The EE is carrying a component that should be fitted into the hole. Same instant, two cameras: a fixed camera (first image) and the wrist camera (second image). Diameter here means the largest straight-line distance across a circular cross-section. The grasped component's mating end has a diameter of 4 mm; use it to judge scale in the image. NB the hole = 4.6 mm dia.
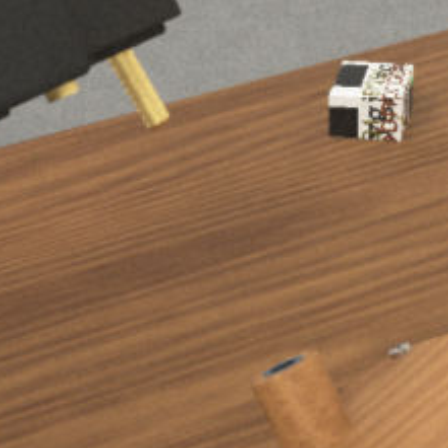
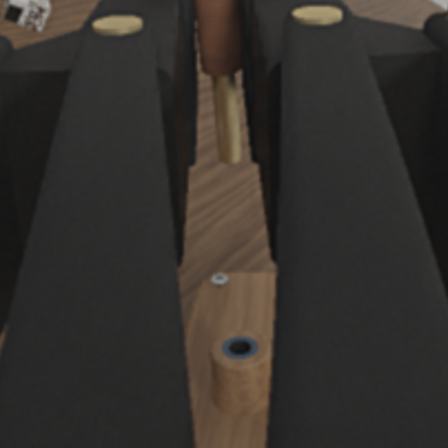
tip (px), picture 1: x=160, y=125
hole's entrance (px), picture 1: x=283, y=366
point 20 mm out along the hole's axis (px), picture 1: x=228, y=254
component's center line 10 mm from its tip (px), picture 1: x=128, y=69
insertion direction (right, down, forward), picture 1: [0.43, 0.89, 0.15]
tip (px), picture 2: x=230, y=160
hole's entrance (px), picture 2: x=240, y=347
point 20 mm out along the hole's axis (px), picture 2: x=237, y=267
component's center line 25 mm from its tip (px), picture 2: x=218, y=27
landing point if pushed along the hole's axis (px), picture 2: x=237, y=349
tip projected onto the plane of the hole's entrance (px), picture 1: x=279, y=368
